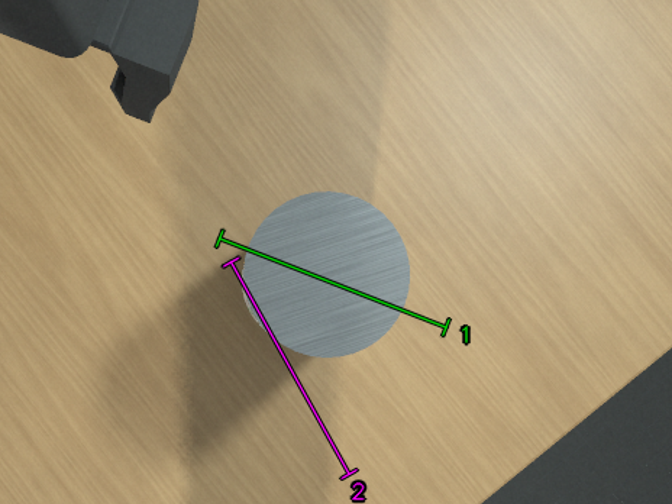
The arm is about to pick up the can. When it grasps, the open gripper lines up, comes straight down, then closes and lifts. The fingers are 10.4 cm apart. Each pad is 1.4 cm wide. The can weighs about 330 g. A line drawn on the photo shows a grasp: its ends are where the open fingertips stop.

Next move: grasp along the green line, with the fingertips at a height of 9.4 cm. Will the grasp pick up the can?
Yes.
